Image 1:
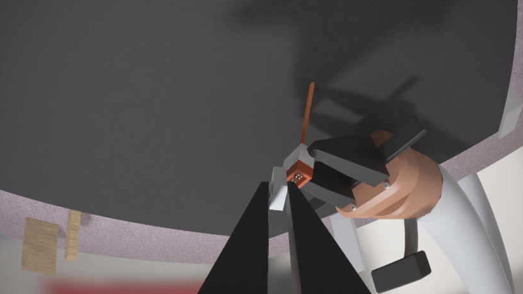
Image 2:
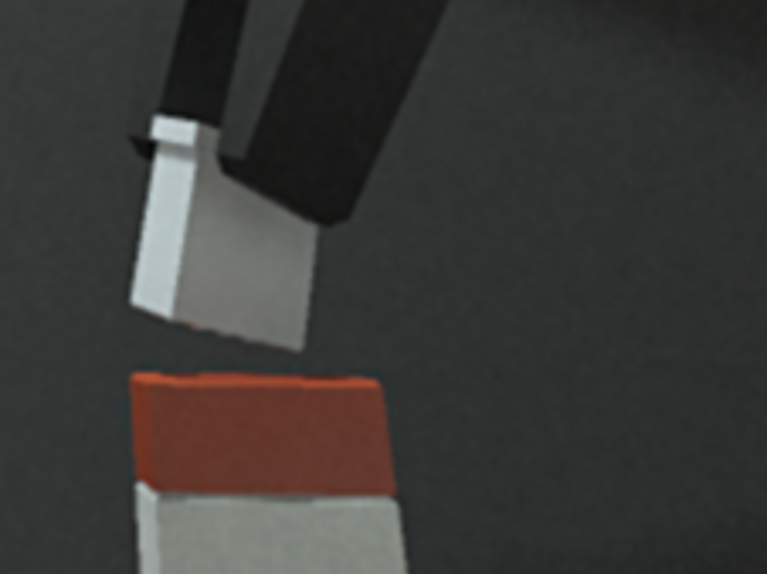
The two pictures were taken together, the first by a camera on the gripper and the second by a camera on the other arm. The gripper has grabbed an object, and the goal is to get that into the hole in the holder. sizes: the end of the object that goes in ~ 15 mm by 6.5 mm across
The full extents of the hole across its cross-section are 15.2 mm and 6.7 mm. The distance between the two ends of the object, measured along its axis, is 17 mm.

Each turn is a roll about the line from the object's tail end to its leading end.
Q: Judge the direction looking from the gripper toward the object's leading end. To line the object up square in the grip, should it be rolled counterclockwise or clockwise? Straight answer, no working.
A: Counterclockwise
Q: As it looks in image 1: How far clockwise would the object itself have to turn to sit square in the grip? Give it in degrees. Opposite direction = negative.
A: -8
